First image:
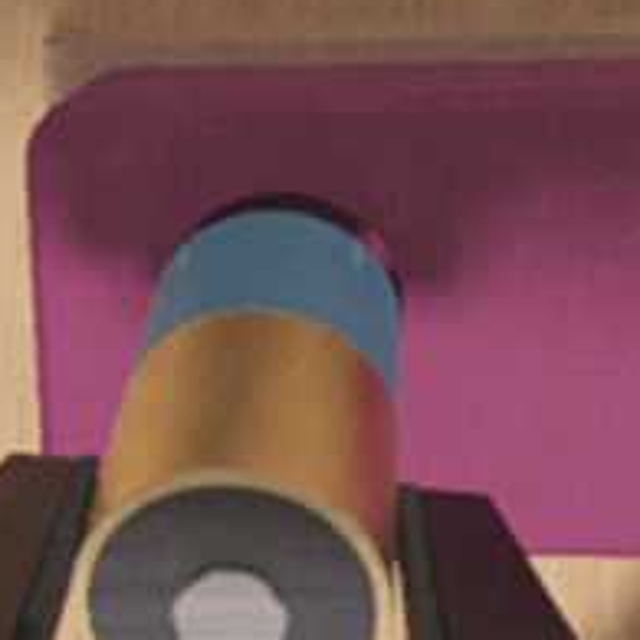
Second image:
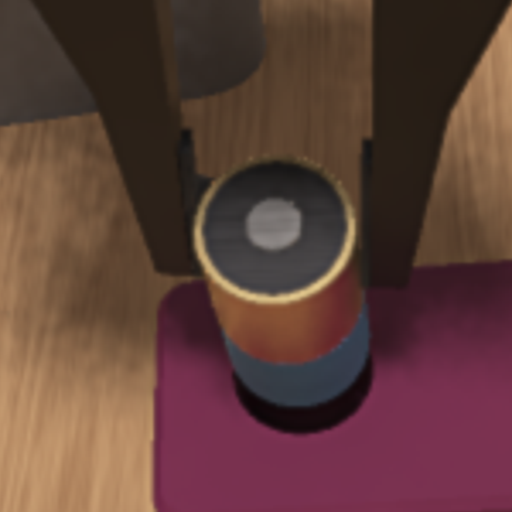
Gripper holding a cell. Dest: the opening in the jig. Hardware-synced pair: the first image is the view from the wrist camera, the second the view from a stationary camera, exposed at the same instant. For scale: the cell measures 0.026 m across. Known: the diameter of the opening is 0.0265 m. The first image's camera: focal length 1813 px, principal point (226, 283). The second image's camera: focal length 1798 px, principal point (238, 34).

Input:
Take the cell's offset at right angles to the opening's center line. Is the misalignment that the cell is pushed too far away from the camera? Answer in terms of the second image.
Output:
Yes
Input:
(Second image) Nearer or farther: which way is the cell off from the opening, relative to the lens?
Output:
Farther
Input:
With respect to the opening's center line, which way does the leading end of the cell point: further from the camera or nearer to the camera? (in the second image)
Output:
further
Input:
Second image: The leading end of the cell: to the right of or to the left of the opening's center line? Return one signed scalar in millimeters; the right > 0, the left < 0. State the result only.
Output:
0.2
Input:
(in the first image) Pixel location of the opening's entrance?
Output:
(282, 310)
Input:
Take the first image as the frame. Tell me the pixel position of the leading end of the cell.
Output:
(275, 325)
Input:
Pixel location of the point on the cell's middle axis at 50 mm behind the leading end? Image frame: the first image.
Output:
(230, 611)
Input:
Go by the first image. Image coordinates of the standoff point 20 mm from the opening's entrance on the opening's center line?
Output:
(267, 361)
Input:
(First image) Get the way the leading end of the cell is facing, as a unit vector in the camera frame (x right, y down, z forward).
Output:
[0.10, -0.43, 0.90]
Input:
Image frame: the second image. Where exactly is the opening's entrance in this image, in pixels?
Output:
(302, 371)
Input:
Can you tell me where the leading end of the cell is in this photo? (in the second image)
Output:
(298, 338)
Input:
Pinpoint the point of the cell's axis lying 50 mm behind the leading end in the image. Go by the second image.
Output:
(274, 227)
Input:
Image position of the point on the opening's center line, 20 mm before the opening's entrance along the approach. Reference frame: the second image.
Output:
(293, 312)
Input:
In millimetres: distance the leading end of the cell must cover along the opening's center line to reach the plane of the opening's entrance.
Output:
9.9 mm
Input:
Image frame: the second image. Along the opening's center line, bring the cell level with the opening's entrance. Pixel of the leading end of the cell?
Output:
(303, 367)
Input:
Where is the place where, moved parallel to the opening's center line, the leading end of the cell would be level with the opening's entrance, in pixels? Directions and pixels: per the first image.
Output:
(282, 301)
